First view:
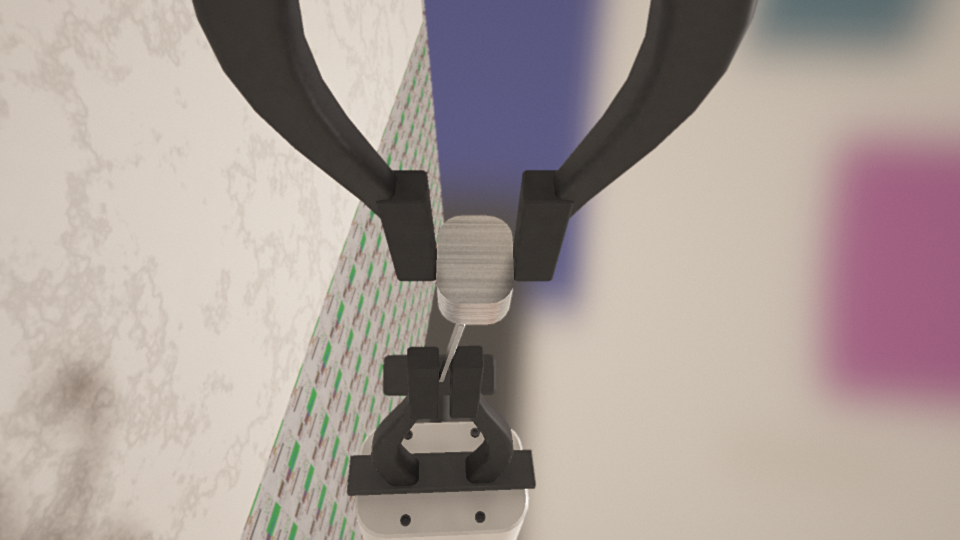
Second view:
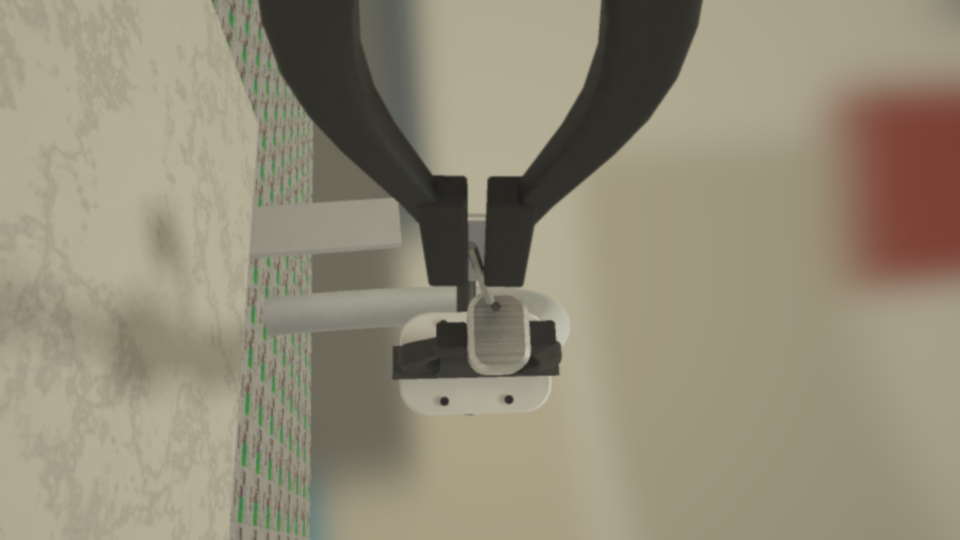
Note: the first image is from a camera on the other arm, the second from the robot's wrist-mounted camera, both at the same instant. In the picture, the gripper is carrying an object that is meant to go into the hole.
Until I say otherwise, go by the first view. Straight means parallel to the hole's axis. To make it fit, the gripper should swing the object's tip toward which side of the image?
Left

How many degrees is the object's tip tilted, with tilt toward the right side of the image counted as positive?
10.4°

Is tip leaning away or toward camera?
away

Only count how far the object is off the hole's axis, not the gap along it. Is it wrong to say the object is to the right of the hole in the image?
Yes

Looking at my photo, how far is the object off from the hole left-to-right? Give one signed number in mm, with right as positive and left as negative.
-2.7 mm
